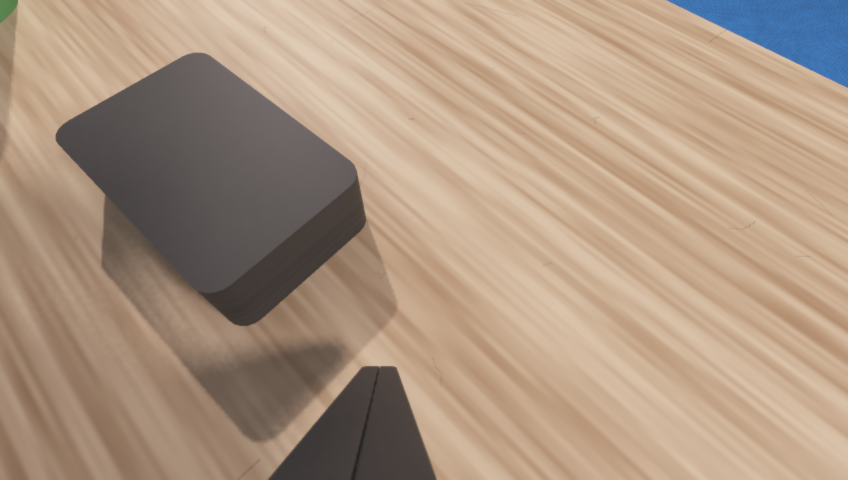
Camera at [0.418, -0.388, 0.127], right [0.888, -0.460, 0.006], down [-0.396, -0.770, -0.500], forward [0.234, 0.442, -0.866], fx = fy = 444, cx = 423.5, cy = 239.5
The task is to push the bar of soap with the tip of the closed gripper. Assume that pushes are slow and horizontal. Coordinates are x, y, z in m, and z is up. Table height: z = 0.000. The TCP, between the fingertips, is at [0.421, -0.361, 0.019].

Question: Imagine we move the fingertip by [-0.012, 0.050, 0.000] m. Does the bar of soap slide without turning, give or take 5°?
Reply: Yes.
